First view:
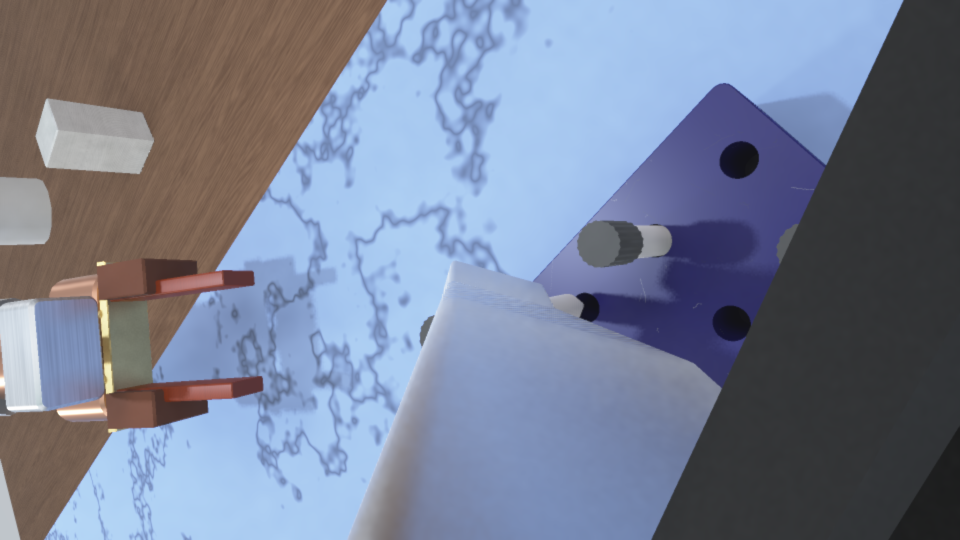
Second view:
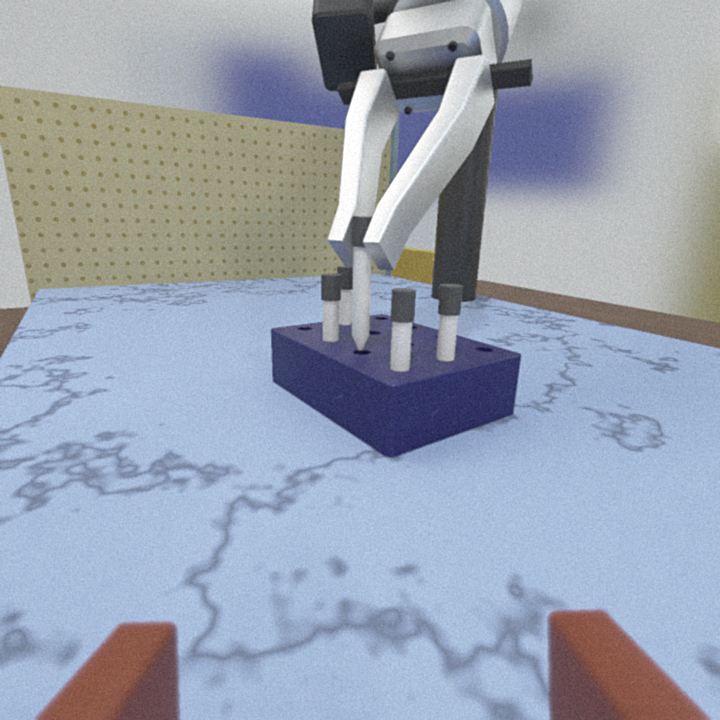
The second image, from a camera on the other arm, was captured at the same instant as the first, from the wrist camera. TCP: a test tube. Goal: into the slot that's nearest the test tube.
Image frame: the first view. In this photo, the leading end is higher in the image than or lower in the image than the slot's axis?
higher
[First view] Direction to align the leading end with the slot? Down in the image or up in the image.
down
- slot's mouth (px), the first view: (585, 307)
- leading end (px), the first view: (580, 305)
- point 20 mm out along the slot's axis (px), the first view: (551, 316)
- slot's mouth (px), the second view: (361, 352)
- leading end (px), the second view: (360, 349)
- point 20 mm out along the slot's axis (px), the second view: (363, 313)
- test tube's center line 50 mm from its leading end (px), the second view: (362, 247)
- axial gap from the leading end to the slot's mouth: 1.6 mm
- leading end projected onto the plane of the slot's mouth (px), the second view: (360, 352)
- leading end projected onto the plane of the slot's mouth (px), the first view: (582, 304)
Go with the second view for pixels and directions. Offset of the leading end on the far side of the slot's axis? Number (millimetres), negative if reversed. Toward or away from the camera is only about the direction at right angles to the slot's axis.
-0.7
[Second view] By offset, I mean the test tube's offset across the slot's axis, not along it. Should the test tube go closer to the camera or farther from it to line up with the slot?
Farther
